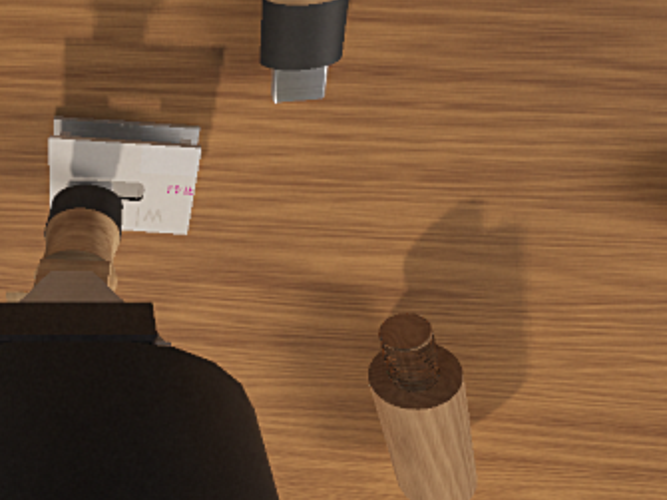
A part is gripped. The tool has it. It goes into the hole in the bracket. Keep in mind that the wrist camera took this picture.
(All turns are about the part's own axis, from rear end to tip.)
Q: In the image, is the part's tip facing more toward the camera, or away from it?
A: Away
